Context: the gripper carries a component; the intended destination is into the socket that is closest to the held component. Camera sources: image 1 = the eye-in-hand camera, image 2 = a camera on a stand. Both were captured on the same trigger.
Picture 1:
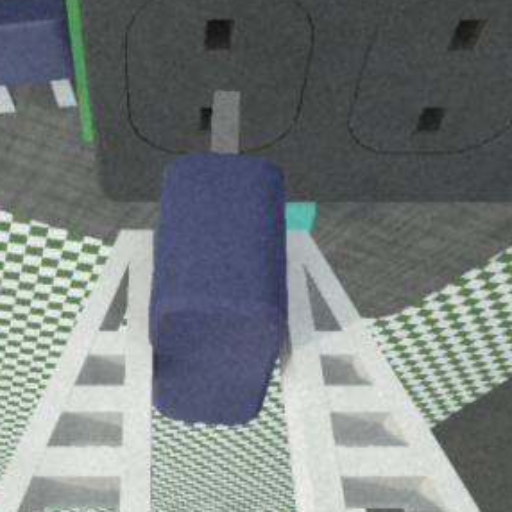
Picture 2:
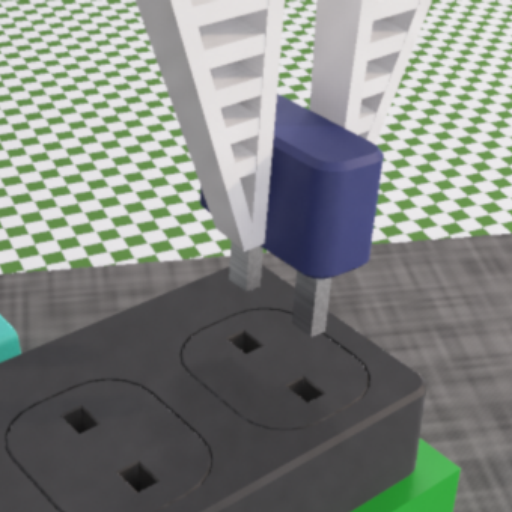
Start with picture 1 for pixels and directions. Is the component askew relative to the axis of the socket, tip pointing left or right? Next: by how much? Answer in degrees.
Right, 5 deg

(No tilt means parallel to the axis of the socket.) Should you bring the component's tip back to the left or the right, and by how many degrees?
The left, 5°
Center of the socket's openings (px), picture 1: [216, 81]
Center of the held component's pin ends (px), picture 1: [221, 145]
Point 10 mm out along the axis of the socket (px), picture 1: [218, 119]
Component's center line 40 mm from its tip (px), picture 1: [211, 359]
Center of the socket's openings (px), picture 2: [274, 364]
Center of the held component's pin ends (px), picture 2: [275, 306]
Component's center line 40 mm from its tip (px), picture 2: [290, 133]
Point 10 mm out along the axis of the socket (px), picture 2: [275, 329]
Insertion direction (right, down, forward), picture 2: [-0.04, 0.77, 0.63]
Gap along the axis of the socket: 16 mm
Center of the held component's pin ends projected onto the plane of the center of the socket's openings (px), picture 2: [274, 365]
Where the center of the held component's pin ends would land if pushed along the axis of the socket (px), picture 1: [216, 81]

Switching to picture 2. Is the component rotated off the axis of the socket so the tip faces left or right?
Left
